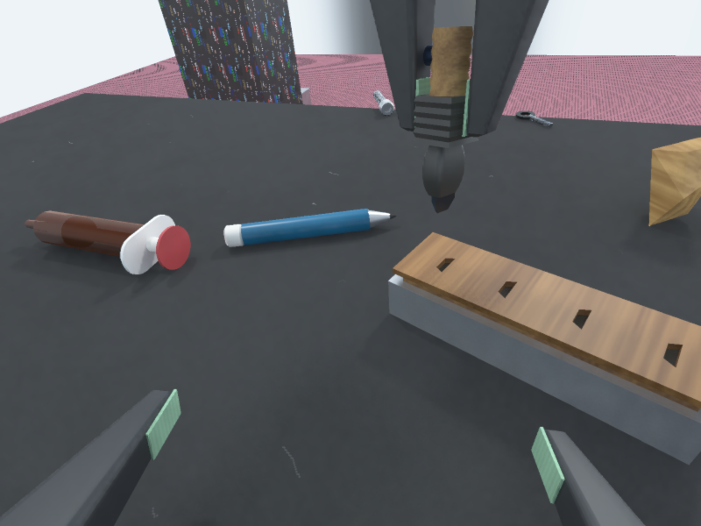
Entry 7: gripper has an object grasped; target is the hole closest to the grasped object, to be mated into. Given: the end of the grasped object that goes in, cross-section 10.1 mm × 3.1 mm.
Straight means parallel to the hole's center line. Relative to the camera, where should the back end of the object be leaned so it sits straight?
Toward the camera
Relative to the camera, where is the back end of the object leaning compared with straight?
Away from the camera
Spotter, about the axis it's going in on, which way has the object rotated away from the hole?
Clockwise
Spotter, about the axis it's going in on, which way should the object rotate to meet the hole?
Counterclockwise
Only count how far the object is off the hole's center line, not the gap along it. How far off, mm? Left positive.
2.6 mm
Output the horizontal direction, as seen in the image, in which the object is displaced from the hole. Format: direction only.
left
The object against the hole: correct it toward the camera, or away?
away
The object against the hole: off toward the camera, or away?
toward the camera
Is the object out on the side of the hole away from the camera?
No
